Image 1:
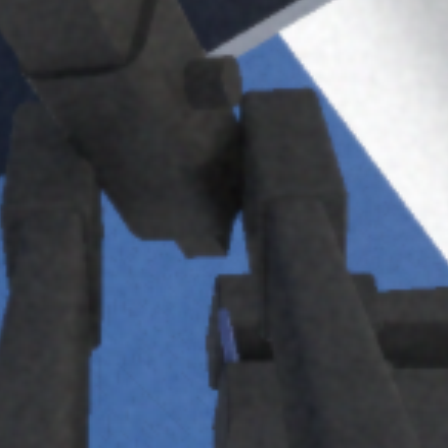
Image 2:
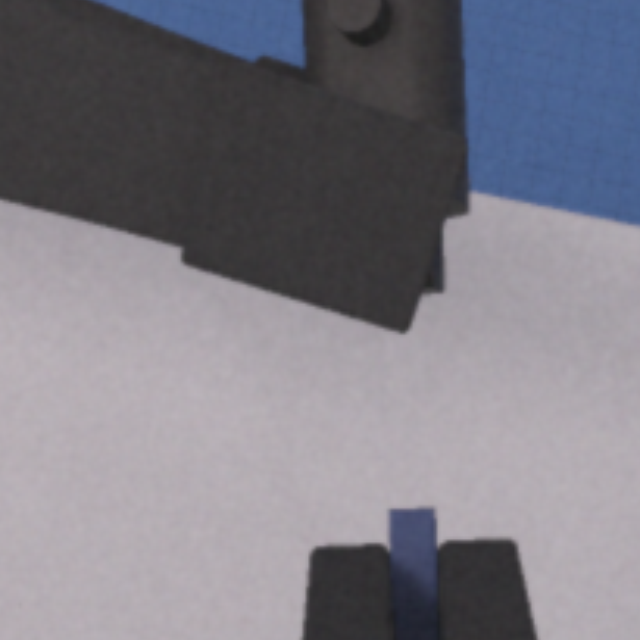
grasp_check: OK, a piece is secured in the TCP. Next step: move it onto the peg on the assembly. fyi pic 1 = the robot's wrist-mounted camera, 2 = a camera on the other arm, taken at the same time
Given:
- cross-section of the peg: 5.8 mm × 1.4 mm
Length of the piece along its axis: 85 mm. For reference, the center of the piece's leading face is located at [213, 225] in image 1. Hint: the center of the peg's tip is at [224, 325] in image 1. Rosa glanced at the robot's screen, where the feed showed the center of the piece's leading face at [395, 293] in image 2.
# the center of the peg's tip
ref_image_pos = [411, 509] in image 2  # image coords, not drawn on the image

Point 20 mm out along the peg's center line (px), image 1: [206, 246]
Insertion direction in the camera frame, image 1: [0.15, 0.66, 0.74]
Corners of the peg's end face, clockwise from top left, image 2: [388, 509], [435, 507], [435, 509], [388, 511]
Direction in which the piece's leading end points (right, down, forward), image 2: [0.05, 1.00, 0.07]
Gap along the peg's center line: 25.8 mm
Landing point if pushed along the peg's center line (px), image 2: [404, 513]
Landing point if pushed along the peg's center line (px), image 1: [235, 329]
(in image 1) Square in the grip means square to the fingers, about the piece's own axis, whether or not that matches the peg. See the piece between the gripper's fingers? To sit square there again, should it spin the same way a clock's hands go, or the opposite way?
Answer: It should spin the opposite way to a clock's hands, by 15°.
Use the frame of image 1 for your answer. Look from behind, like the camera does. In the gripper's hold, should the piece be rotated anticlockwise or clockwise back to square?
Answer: It should be rotated anticlockwise by 15 degrees.
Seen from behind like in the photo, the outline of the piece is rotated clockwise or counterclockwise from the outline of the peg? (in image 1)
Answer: clockwise
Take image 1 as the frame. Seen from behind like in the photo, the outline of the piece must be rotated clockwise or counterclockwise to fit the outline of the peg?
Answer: counterclockwise
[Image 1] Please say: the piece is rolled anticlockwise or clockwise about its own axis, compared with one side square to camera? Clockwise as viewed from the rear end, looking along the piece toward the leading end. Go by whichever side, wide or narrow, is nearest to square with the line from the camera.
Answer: Clockwise
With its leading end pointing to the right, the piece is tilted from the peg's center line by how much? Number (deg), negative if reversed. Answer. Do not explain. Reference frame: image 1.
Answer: +12
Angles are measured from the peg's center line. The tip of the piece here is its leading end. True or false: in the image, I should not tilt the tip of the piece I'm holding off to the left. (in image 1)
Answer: False
